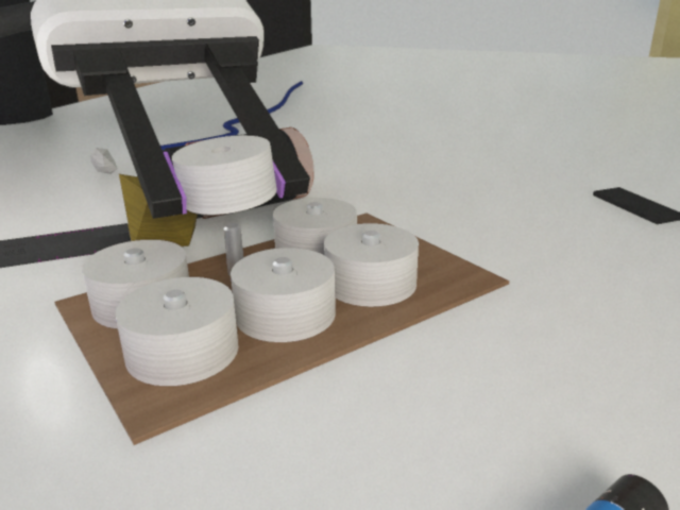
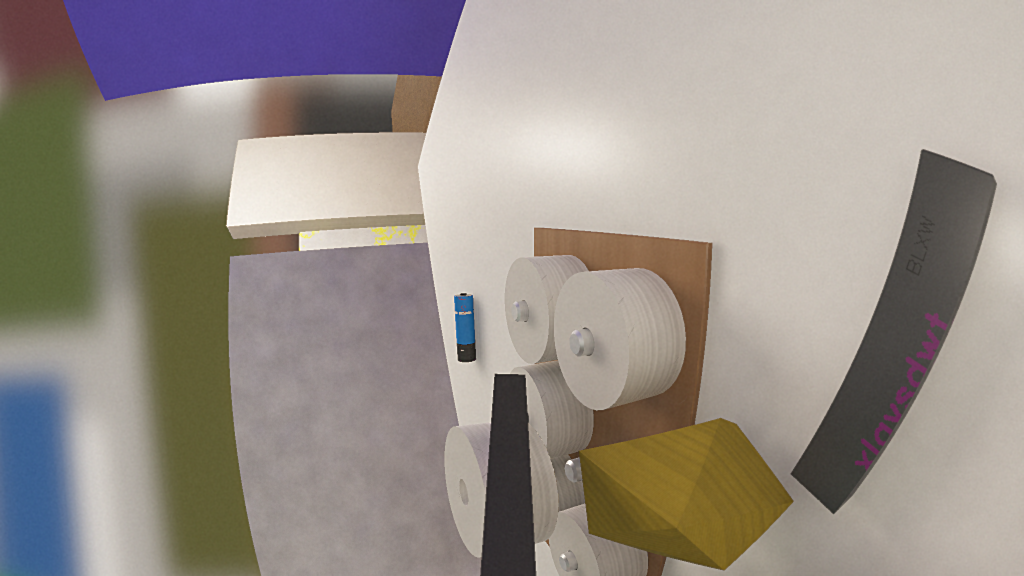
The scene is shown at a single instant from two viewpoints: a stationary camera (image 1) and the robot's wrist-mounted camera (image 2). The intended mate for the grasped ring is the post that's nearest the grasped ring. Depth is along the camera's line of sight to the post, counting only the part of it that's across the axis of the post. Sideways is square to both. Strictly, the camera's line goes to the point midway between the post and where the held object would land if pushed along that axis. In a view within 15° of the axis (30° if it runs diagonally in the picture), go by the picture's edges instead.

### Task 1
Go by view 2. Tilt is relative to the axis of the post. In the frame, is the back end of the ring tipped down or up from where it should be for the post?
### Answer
up
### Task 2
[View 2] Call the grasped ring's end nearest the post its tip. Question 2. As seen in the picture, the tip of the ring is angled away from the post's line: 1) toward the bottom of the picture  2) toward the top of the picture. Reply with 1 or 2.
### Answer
1
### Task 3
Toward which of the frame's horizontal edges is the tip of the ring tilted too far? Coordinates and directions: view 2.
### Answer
Toward the bottom edge
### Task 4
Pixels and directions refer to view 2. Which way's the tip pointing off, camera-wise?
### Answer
Away from the camera.
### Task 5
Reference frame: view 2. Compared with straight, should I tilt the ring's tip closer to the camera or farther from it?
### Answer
Closer to the camera.
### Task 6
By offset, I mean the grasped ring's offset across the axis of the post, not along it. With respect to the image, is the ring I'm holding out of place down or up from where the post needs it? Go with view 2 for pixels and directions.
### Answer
up
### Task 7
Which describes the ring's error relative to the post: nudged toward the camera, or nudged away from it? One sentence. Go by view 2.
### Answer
It's nudged away from the camera.
